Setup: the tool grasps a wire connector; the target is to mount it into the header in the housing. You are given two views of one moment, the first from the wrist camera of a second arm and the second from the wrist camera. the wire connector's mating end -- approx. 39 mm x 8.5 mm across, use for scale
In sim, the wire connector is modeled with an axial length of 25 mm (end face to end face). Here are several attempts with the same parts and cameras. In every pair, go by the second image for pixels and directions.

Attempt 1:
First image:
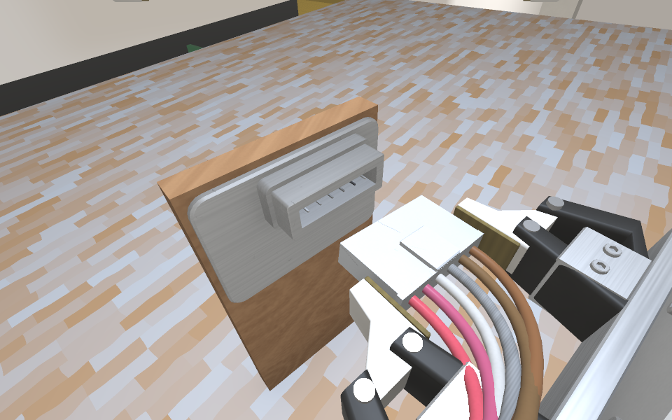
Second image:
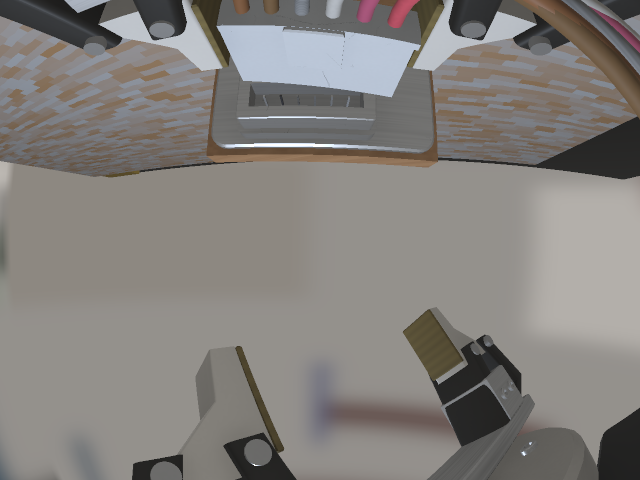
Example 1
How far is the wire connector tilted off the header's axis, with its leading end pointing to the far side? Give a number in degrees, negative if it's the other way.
-2
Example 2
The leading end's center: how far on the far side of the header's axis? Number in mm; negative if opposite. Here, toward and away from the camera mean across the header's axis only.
-6.5
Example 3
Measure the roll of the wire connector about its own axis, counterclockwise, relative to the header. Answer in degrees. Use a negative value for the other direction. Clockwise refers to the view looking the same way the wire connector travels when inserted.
-7
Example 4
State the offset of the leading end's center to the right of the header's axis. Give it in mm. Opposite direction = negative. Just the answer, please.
3.9
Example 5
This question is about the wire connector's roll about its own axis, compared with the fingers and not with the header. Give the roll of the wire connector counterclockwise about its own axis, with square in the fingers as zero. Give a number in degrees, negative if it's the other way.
-8
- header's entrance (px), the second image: [306, 93]
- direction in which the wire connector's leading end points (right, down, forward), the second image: [0.01, 0.00, 1.00]

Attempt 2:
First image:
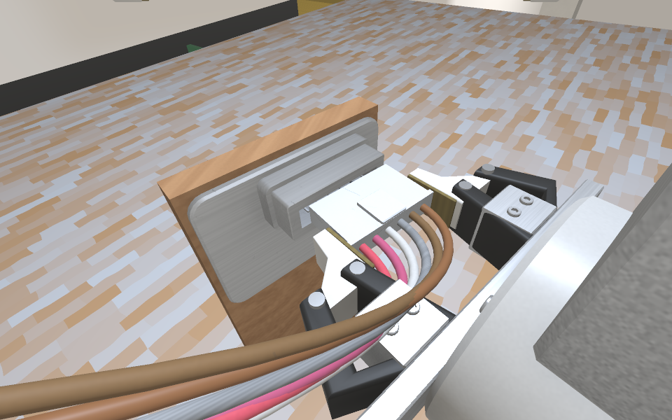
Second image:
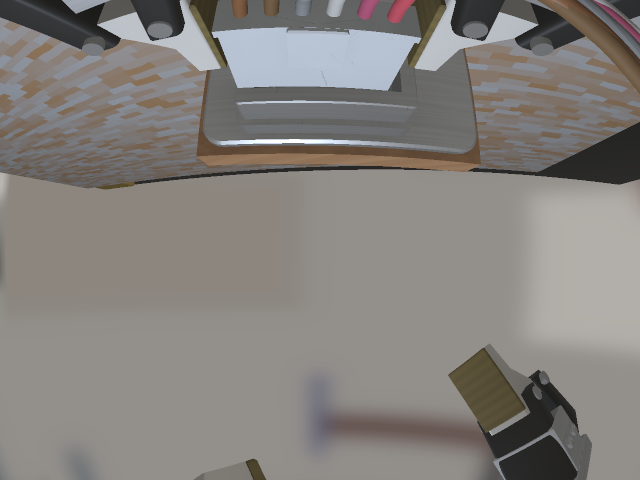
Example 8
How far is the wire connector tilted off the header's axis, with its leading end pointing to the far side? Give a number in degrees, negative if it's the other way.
0
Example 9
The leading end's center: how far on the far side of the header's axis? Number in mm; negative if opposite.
-1.0
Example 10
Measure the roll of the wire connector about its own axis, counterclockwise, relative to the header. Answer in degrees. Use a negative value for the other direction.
1
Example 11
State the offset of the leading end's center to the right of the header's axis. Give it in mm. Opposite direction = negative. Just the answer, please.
-3.7
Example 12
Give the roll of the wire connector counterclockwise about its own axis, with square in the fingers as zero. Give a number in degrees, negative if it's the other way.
0
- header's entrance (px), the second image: [327, 72]
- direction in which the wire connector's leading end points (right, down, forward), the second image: [-0.05, 0.01, 1.00]

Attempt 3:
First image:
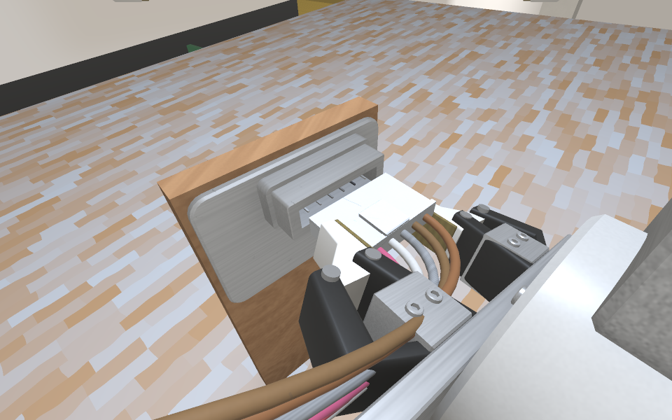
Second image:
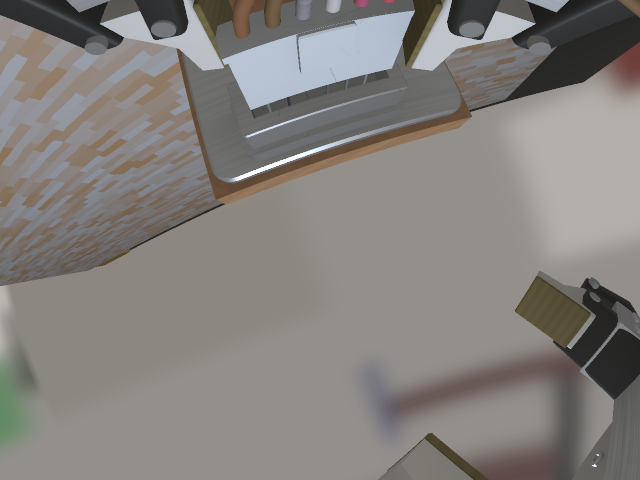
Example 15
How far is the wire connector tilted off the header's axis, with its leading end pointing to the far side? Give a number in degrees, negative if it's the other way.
-1
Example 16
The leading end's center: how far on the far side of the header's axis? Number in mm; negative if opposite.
-0.3
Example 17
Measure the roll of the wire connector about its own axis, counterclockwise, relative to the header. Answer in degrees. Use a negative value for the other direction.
0
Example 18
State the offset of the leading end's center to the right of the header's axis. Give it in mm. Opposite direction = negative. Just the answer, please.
0.0
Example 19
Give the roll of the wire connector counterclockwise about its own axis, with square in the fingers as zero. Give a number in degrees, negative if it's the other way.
20
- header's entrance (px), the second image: [317, 81]
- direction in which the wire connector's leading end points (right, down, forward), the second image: [0.00, 0.01, 1.00]

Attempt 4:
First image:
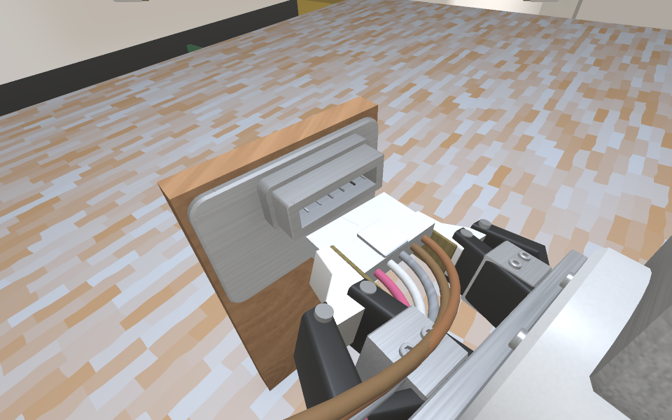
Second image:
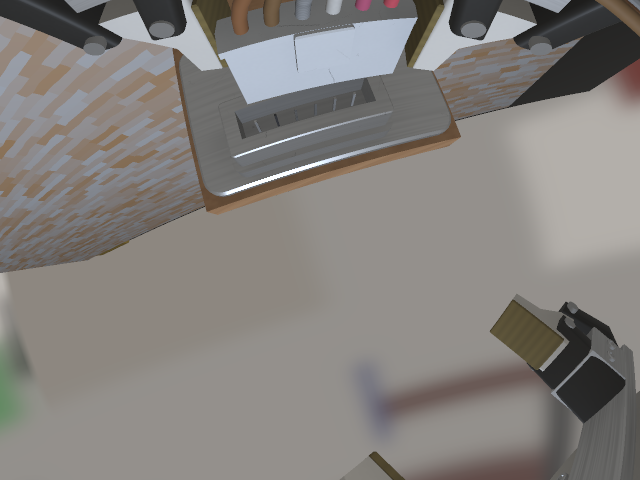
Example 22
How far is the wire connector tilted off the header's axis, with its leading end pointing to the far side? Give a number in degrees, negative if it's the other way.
0
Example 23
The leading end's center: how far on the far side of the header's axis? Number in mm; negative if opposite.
4.9
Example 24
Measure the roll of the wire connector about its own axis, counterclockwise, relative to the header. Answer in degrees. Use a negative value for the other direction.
-3
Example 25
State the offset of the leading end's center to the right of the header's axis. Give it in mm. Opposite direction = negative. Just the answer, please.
3.7
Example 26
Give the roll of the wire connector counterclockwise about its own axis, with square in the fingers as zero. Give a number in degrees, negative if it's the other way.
14
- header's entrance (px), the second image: [305, 103]
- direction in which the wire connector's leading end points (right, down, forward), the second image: [0.00, -0.01, 1.00]

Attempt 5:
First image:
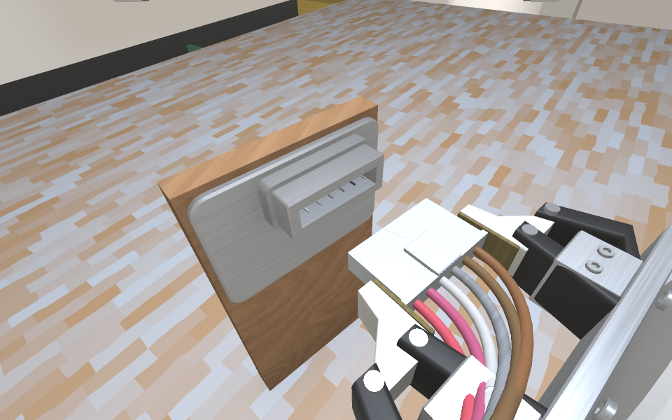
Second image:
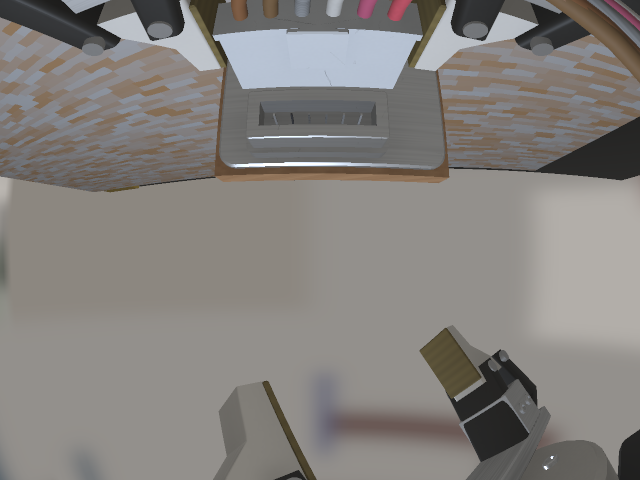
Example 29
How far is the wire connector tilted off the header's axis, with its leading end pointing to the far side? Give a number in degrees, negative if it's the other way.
0
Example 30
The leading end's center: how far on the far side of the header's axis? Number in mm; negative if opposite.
0.0
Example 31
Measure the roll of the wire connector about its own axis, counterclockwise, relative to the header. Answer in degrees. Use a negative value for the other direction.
0
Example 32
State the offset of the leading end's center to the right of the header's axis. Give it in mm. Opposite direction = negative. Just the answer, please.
0.0
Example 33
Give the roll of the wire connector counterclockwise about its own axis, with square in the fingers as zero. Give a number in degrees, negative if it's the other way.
0
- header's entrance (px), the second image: [317, 111]
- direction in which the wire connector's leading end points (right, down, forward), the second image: [0.00, 0.00, 1.00]

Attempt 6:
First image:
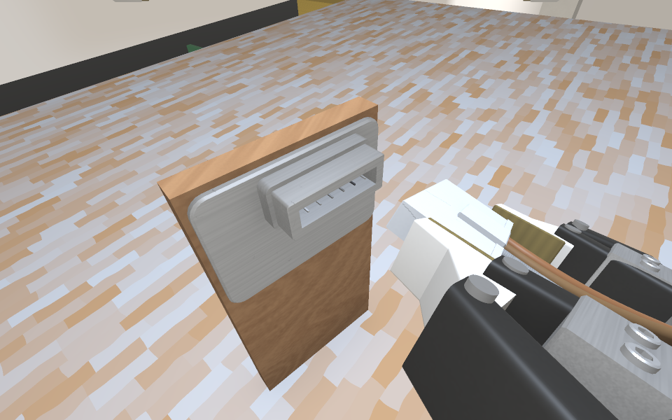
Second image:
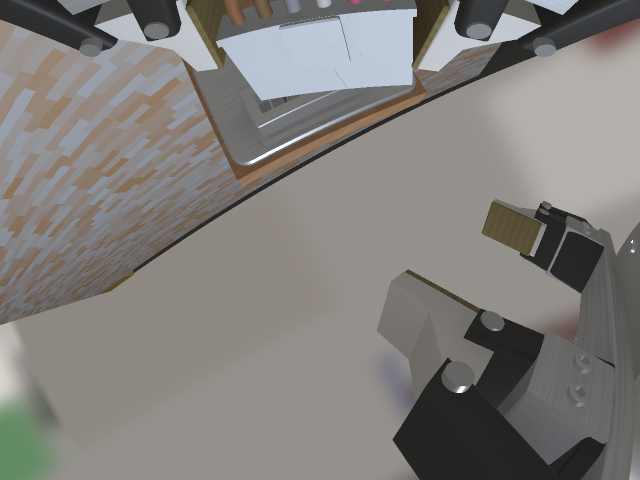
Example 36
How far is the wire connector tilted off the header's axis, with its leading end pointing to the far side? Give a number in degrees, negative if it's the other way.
-9
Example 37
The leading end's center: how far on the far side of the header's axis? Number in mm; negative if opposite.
-19.1
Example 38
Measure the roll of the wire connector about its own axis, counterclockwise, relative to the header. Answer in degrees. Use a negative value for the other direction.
-27
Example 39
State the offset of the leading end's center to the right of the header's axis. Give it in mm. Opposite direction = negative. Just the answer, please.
9.0
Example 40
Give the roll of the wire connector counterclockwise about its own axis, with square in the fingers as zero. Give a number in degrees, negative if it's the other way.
-1
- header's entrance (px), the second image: [304, 82]
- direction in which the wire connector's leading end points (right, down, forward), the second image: [0.23, 0.16, 0.96]
